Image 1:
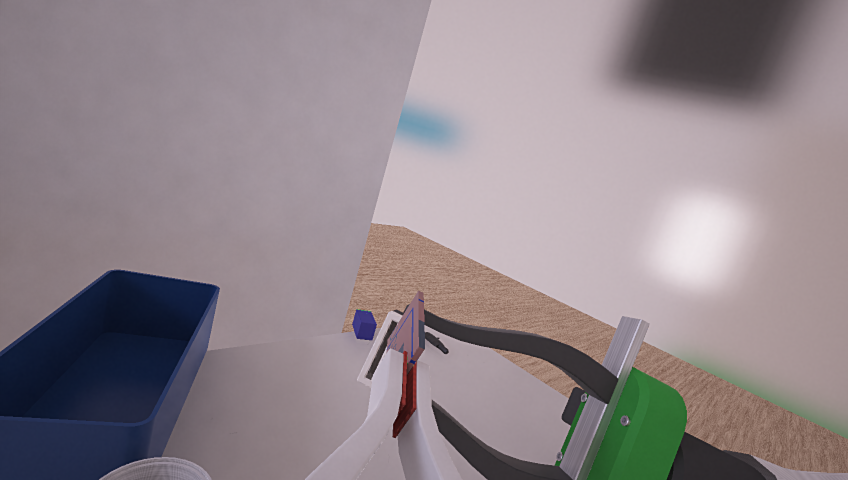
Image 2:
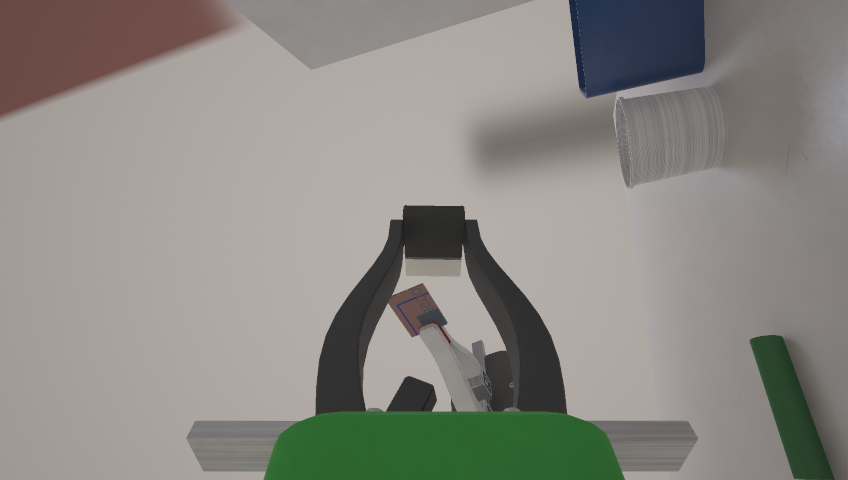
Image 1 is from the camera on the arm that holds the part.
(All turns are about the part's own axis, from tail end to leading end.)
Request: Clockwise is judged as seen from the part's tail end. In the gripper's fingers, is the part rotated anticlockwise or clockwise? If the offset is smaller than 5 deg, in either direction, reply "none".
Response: none
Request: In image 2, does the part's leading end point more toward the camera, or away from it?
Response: Toward
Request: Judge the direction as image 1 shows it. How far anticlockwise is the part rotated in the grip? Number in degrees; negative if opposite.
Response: 0
